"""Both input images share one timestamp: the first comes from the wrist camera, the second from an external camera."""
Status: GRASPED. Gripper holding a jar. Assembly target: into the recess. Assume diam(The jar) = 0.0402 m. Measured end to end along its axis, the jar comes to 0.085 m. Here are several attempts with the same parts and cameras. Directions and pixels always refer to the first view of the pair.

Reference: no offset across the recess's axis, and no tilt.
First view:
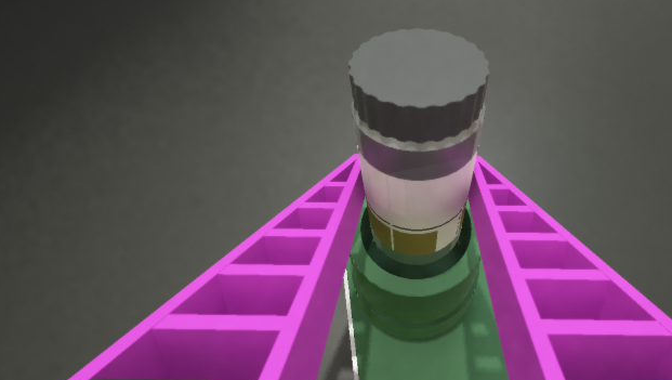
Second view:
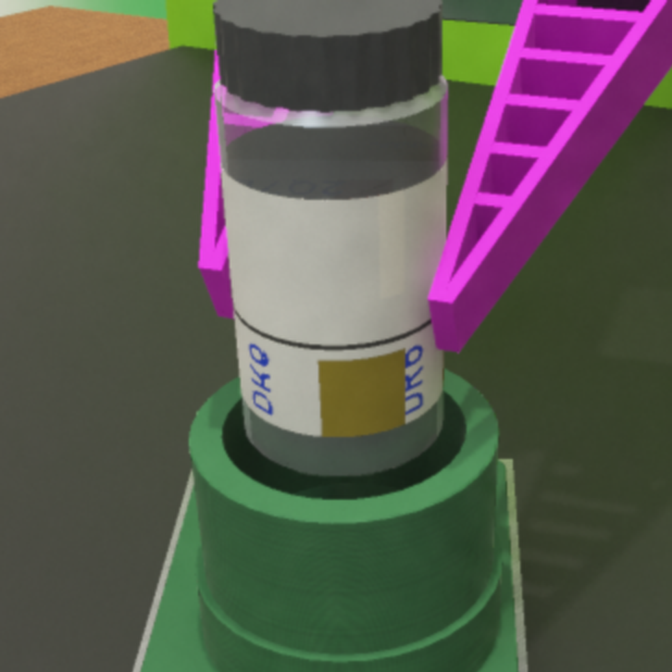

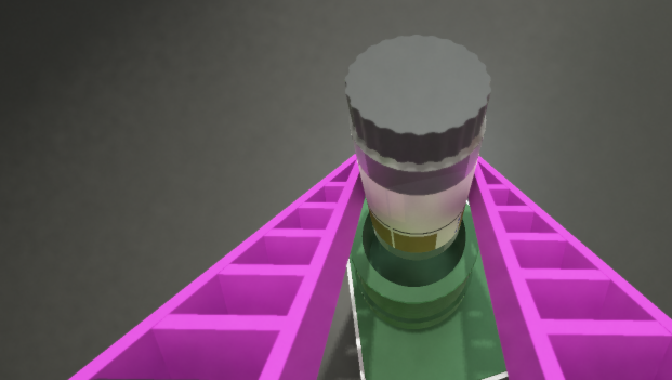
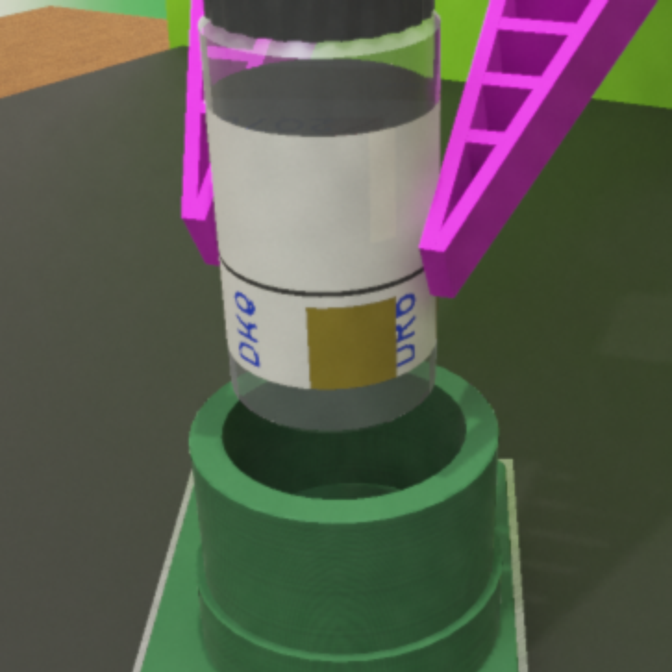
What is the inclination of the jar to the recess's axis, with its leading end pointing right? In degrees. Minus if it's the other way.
0.2
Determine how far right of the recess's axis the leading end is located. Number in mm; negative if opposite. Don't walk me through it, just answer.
0.9
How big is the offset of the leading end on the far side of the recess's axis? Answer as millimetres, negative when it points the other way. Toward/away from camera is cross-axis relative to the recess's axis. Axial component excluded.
2.2

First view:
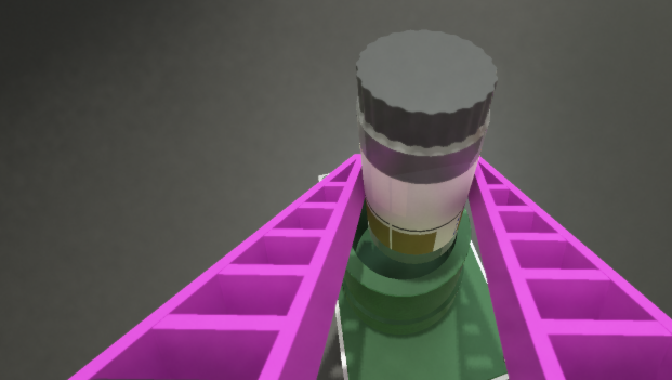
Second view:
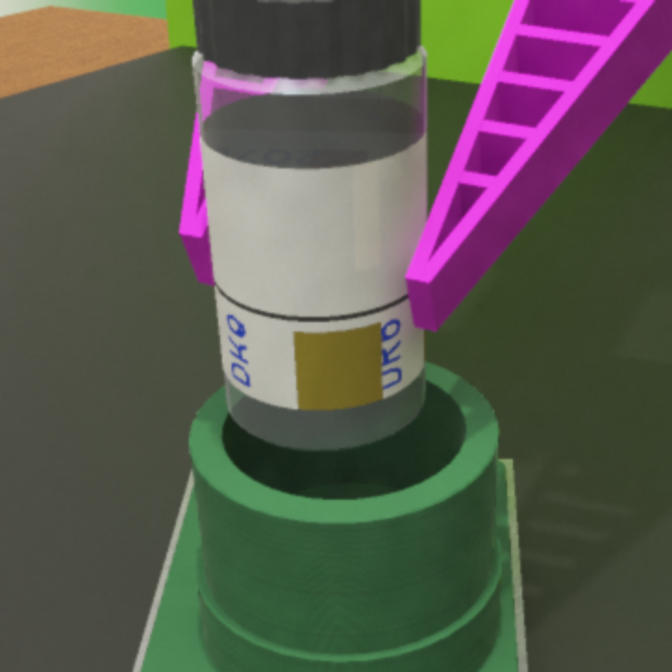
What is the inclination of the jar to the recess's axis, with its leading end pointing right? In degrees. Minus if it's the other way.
0.0
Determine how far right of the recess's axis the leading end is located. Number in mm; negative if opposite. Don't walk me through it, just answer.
4.1
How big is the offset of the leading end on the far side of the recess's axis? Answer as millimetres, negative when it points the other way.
-0.8

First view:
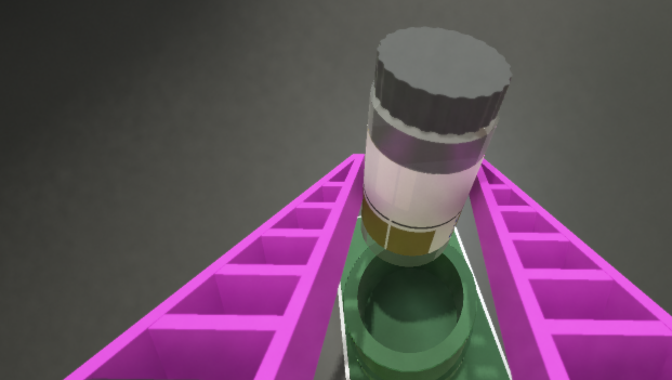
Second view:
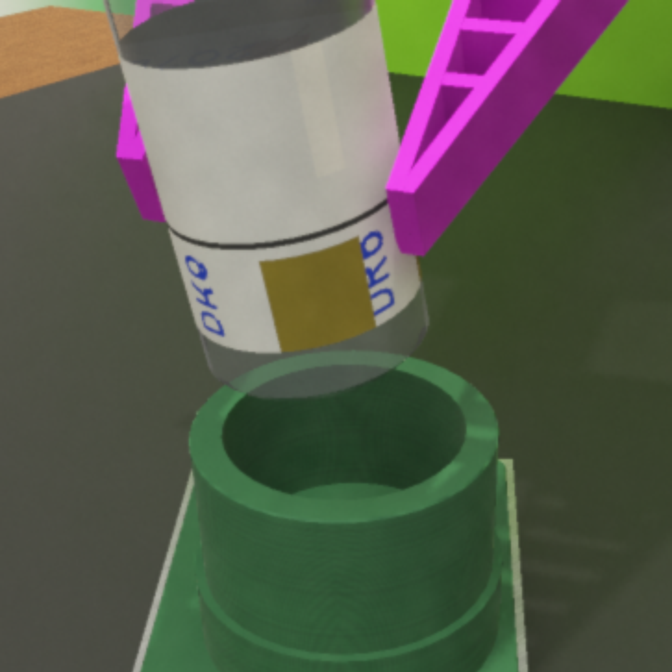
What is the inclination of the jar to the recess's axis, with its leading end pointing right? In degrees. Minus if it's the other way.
-8.2
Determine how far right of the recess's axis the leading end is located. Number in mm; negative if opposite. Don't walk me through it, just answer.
-1.7
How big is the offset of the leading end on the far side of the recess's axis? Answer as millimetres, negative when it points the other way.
17.8

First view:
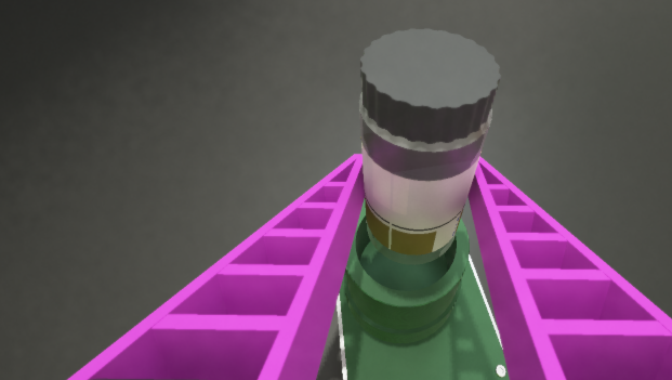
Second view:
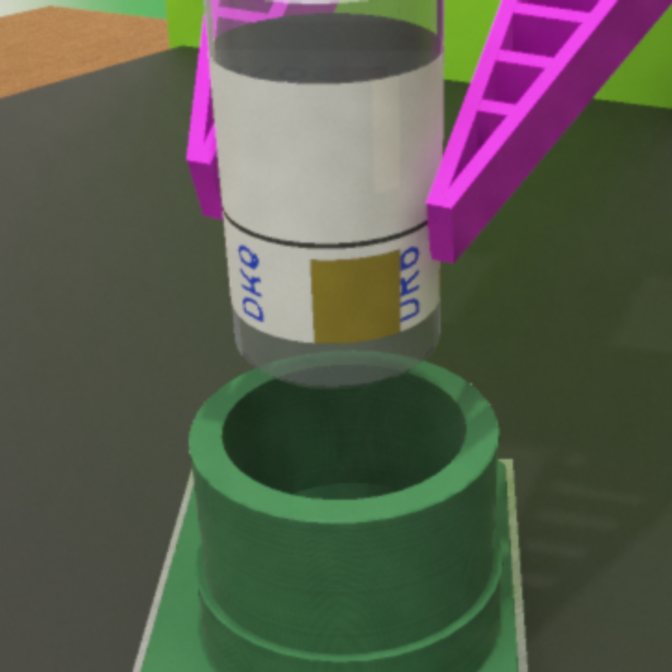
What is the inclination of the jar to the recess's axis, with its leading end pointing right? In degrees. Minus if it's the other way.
0.0
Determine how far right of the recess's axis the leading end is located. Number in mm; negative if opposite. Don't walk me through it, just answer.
1.5
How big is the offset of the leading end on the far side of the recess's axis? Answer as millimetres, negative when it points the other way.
-2.0

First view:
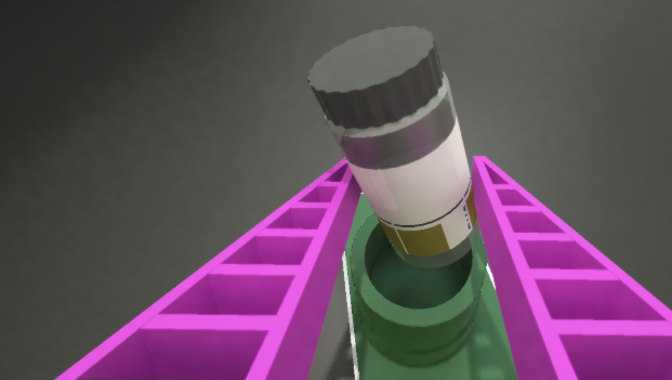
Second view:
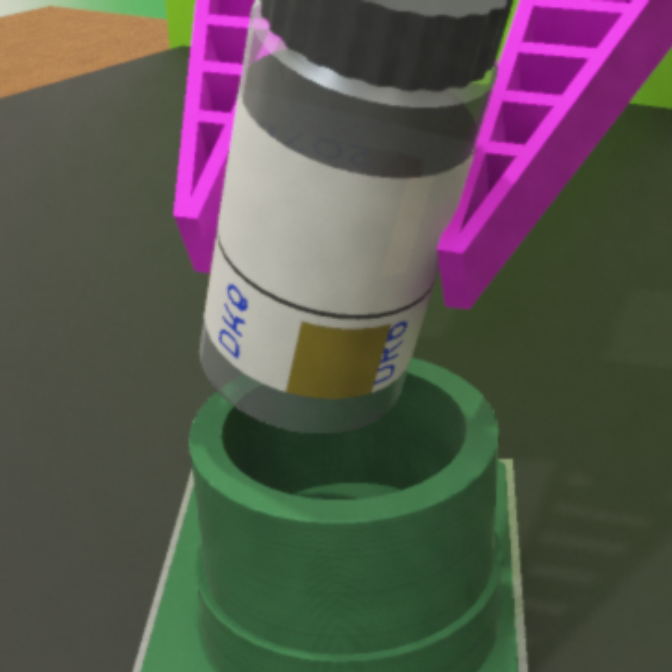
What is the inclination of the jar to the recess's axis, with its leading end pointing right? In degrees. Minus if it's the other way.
15.9
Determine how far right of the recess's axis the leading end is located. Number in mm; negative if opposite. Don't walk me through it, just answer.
6.9
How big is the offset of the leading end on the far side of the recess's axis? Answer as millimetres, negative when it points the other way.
4.3
